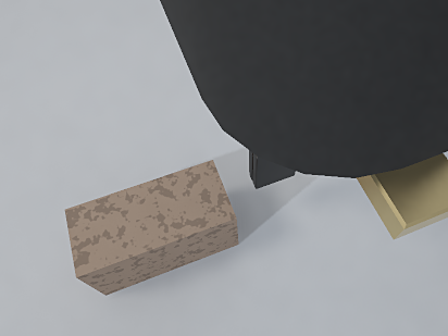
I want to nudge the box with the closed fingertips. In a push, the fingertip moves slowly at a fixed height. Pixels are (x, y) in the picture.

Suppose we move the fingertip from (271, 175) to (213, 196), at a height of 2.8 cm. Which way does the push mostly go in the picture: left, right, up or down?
left

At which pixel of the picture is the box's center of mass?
(158, 228)

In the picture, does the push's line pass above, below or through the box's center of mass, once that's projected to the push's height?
Through it

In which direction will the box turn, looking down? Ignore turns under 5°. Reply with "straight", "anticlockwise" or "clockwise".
straight
